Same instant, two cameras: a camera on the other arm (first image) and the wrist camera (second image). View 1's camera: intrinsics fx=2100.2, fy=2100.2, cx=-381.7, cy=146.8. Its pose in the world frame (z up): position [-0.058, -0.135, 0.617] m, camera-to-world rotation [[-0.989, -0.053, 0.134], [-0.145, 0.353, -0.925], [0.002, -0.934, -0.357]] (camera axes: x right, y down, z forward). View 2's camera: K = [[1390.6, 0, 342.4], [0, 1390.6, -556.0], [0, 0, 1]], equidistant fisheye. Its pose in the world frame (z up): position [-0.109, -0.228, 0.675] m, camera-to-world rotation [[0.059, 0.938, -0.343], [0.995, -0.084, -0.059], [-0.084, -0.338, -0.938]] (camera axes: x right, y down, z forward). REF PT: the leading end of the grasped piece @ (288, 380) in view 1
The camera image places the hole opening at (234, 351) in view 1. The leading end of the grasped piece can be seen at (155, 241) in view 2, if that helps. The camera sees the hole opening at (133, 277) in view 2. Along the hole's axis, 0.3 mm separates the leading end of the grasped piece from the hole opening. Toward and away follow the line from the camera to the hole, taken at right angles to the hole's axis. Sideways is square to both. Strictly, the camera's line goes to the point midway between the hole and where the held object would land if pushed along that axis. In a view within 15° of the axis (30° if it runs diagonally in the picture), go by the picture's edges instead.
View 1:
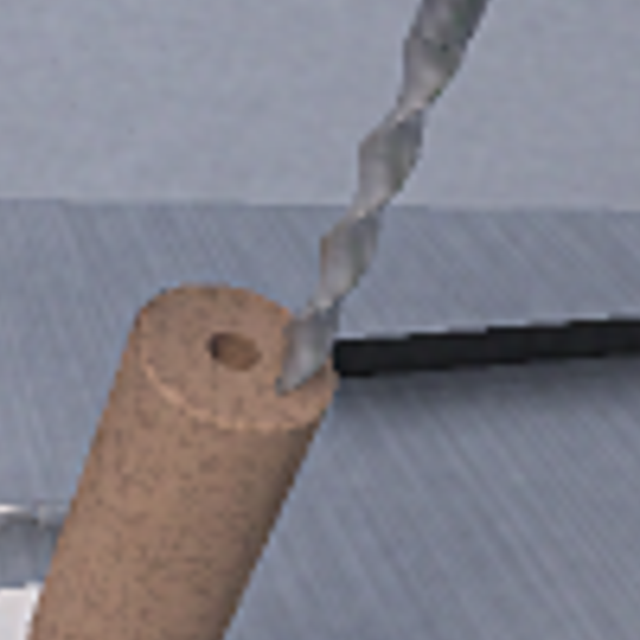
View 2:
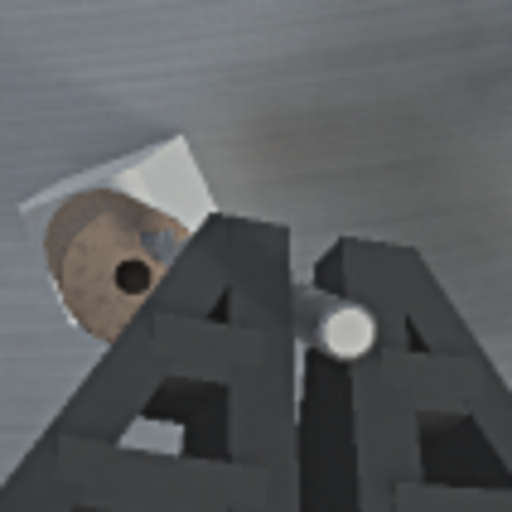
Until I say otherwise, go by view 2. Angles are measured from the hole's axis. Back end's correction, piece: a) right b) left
b
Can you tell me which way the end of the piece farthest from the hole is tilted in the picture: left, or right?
Right
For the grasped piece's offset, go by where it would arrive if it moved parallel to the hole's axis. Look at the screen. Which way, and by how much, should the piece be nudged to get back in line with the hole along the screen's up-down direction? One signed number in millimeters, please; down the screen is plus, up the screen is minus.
+3.2 mm
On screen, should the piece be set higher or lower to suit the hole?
lower
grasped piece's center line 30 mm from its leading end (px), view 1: (450, 10)
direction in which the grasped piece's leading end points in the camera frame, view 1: [-0.05, 0.71, 0.70]
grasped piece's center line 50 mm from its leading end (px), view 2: (336, 327)
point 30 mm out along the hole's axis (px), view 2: (179, 324)
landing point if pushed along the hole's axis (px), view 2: (155, 241)
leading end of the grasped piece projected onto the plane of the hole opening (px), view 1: (287, 383)
